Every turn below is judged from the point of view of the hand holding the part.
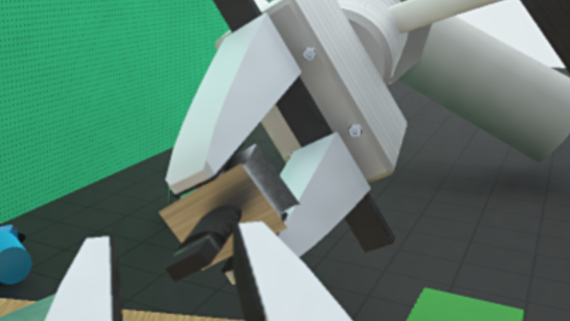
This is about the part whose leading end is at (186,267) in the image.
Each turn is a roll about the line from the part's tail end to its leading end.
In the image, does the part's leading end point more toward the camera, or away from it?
Toward
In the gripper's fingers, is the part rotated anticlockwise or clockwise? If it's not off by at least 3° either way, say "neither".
Clockwise
